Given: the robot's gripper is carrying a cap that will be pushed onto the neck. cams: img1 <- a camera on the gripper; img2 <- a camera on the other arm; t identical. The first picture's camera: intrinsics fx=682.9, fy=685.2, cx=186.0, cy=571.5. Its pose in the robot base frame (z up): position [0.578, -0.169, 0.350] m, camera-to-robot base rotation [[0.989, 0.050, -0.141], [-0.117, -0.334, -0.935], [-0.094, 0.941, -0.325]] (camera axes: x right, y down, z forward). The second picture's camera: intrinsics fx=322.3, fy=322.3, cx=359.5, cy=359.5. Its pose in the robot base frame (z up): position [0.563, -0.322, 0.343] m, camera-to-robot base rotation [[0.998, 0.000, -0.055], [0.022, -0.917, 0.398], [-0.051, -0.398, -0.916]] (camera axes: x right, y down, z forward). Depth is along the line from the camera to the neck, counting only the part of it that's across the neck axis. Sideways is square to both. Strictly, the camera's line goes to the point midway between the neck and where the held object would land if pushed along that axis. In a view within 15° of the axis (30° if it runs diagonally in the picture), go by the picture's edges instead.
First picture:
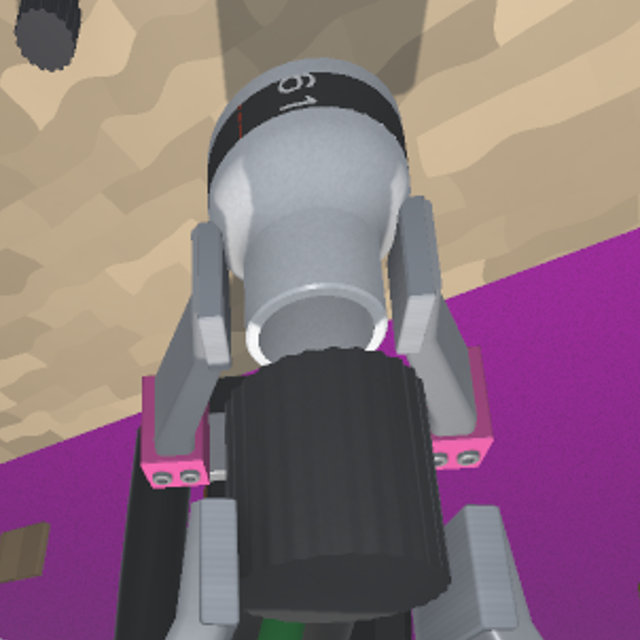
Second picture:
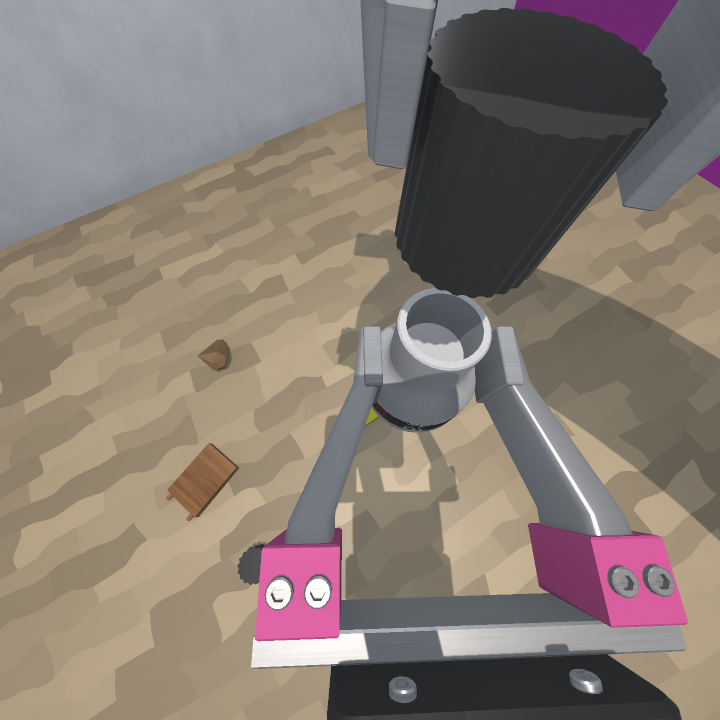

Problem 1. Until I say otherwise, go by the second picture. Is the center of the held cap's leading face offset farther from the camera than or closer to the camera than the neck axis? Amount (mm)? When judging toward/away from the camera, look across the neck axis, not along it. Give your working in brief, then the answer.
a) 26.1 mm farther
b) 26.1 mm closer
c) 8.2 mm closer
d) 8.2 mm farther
The second picture: leading end at (465, 238), neck at (445, 325)
The first picture: leading end at (322, 410), neck at (315, 337)
Let g be the gap along the axis, d the offset away from the second picture's camera, and s the offset to the right in the second picture
s ≈ -4.9 mm
In the second picture it looks 19.1 mm out along the axis: 0.56 g + 0.83 d + 0.04 s = 19.1
In the first picture it looks 11.5 mm out along the axis: 0.78 g - 0.52 d + 0.33 s = 11.5
Solving: g = 22.3 mm, d = 8.2 mm
So: d

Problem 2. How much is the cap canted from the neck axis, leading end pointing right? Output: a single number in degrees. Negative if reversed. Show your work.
Leading end at (465, 238)
30 mm back along its center line: (539, 76)
If it were straight, that would be at (538, 76)
The difference has a component of 0.8 px right
At about 7.34 px/mm, that's 0.8 / 7.34 = 0.1 mm
Its back end leans asin(0.1 / 30) = 0° that way
So: 0

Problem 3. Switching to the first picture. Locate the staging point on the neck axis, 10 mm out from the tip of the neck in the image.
(318, 382)

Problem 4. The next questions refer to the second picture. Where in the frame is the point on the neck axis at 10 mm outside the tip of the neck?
(456, 305)

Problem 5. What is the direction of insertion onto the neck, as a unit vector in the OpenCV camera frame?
[-0.04, 0.41, 0.91]

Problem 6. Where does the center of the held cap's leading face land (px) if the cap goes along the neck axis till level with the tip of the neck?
(439, 296)

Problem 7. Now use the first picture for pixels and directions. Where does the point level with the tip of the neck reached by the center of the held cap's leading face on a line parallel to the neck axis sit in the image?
(314, 300)
